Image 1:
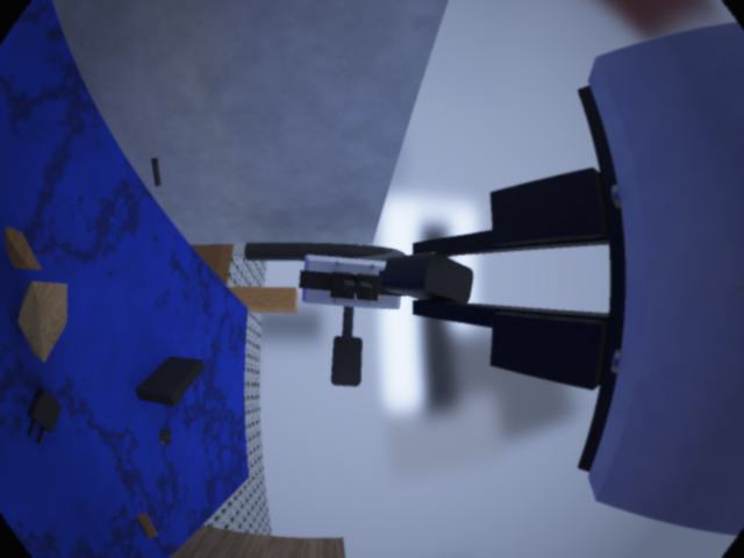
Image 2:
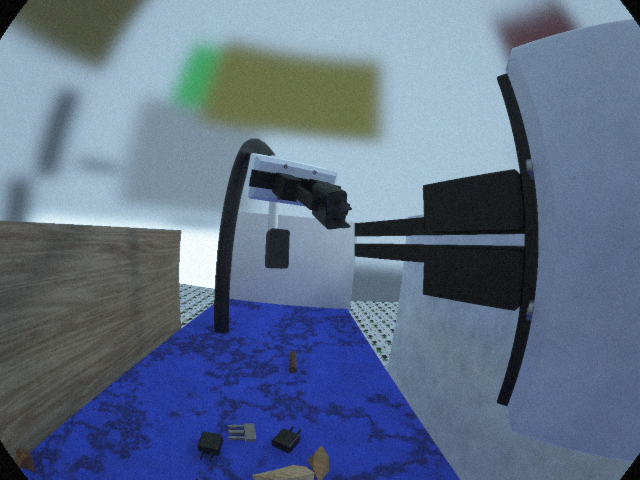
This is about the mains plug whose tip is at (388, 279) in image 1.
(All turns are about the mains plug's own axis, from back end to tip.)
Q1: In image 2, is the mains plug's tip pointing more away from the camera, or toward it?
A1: Toward

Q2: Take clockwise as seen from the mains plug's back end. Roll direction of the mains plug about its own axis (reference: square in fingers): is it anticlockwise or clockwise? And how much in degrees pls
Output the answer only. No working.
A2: Clockwise, 14.4°

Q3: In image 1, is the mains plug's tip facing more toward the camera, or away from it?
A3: Away
